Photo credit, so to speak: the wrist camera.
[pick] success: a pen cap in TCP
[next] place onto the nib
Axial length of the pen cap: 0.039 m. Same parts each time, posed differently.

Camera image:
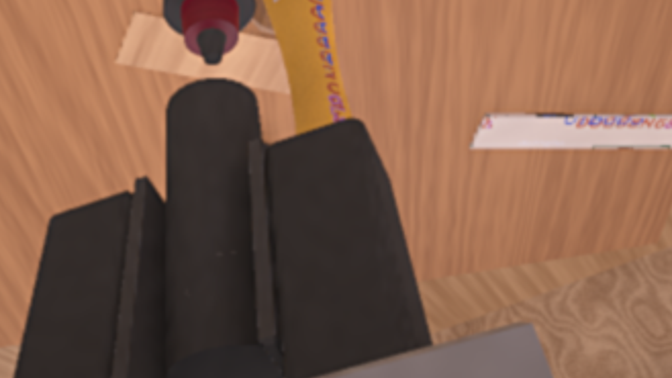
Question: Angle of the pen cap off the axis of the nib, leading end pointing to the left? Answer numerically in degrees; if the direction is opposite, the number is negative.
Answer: 0
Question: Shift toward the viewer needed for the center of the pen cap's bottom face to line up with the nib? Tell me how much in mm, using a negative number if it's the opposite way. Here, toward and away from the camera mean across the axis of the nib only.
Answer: -1.9
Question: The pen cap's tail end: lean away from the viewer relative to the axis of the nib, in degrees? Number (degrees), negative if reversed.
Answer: 0
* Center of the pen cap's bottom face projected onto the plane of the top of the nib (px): [208, 51]

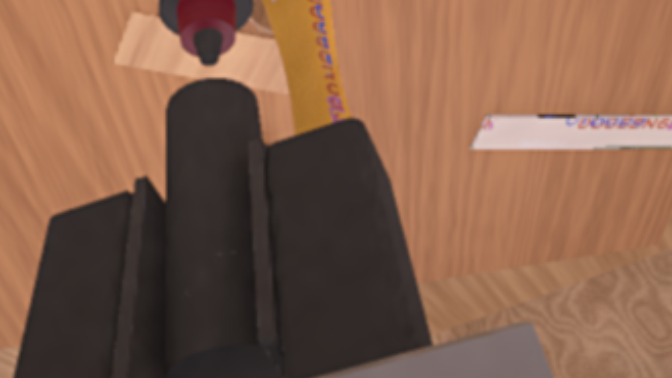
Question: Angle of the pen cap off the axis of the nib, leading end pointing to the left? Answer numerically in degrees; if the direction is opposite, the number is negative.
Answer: 0
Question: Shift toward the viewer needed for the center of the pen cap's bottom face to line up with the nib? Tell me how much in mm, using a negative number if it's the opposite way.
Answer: 0.0
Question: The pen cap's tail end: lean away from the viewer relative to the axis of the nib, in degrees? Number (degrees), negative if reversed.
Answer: 0
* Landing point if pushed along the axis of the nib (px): [209, 59]

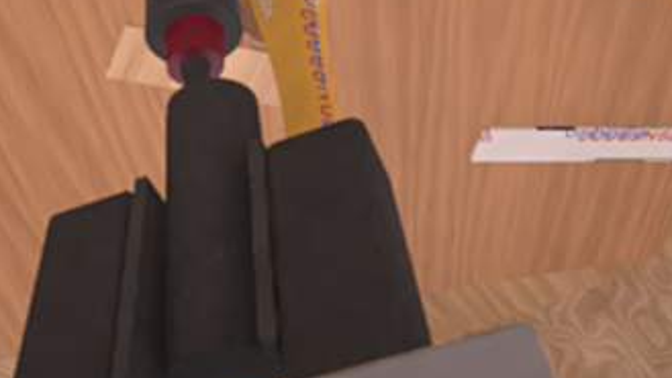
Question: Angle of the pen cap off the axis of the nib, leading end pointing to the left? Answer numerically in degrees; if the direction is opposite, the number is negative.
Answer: 0
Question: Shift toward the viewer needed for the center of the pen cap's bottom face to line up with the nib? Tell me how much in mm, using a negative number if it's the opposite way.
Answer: -1.0
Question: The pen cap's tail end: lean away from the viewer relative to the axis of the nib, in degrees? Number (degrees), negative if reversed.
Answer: 0
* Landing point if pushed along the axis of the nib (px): [211, 84]

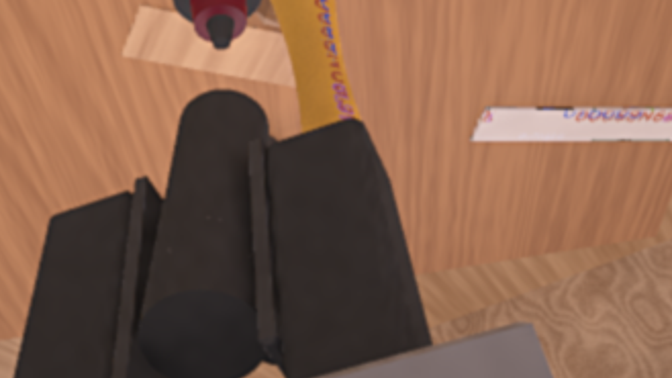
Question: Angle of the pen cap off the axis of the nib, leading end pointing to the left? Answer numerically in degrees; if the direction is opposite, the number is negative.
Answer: -6
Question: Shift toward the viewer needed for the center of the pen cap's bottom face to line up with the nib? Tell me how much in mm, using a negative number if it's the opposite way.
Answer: +1.6
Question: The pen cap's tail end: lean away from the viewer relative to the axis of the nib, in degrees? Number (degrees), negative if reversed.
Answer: -17
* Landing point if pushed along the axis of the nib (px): [218, 50]

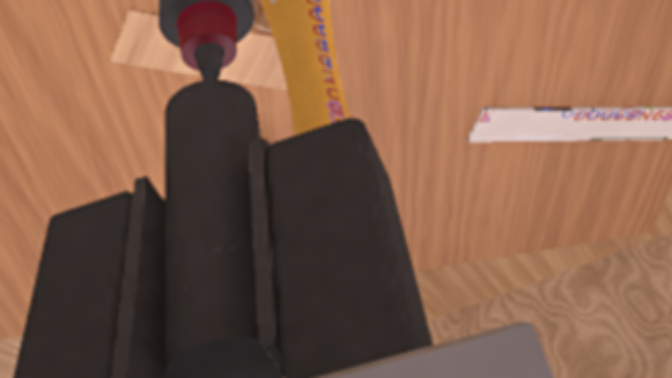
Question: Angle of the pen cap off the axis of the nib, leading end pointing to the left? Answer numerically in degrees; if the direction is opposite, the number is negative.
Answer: 0
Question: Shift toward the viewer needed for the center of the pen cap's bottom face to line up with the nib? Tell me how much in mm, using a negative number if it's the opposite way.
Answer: -0.4
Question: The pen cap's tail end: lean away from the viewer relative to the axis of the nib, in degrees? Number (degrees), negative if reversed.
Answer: -4
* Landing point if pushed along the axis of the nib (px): [208, 73]

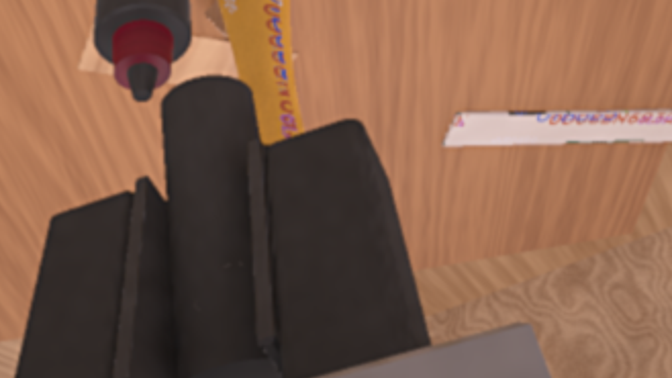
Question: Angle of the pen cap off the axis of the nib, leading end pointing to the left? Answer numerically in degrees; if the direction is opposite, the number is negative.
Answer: +3
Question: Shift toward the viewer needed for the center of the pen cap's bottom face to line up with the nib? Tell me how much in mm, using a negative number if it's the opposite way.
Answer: -4.8
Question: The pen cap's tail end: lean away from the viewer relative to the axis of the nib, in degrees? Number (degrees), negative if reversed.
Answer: +5
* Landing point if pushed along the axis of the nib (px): [205, 73]

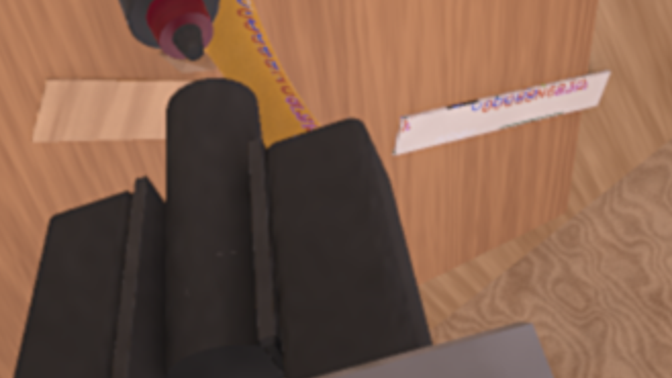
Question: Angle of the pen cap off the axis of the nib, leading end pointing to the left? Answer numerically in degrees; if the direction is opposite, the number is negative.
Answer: -17
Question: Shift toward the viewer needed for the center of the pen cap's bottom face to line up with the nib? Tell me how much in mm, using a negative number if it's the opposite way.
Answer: +2.3
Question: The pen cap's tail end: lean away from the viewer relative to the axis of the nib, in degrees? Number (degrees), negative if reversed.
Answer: +2
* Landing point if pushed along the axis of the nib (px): [193, 65]

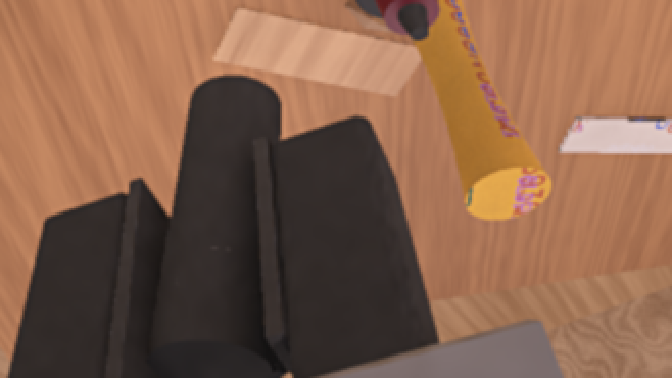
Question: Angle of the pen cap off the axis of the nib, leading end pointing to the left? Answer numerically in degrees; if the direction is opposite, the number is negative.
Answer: -8
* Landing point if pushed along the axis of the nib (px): [232, 62]
